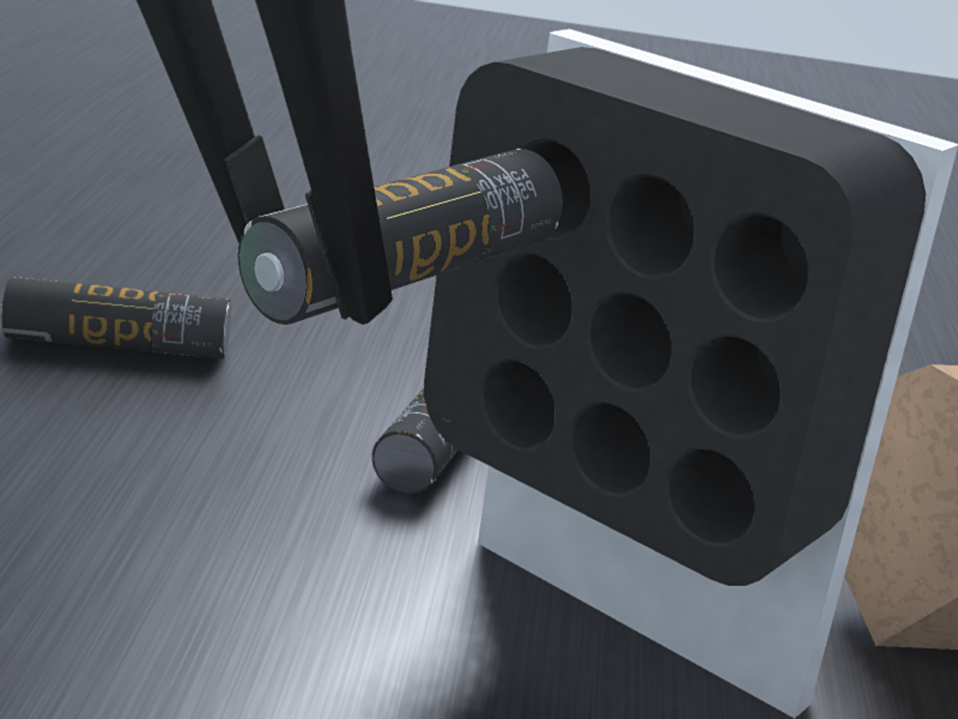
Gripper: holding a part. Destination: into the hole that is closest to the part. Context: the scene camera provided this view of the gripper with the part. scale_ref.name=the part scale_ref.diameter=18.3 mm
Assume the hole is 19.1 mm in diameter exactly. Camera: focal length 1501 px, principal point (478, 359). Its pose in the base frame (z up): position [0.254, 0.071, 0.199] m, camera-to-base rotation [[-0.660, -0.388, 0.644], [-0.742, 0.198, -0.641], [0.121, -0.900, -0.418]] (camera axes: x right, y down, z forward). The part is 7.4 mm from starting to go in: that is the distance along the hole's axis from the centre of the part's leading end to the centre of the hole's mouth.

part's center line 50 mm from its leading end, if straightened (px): (346, 246)

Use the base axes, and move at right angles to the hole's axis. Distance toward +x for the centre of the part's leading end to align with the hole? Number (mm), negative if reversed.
0.2
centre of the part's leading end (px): (527, 195)
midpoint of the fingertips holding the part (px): (320, 287)
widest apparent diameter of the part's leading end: 94 px
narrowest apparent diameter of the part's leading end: 69 px

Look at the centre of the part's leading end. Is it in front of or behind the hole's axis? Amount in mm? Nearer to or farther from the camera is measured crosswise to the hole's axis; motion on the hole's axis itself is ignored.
in front, 0.3 mm

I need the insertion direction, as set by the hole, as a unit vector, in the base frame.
[0.15, -0.99, 0.00]
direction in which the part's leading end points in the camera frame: [0.66, -0.27, 0.70]
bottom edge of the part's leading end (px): (539, 240)
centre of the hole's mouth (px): (548, 189)
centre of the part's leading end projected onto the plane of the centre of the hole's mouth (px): (550, 189)

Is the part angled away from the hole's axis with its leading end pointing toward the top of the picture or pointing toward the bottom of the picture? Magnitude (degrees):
up, 1°

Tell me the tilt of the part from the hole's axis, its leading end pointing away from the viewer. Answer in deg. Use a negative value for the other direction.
-2

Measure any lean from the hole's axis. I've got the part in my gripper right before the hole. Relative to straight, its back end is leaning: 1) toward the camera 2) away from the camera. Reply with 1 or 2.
2

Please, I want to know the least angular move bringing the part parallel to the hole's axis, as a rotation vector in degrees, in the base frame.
[2, 0, 2]
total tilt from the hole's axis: 3°
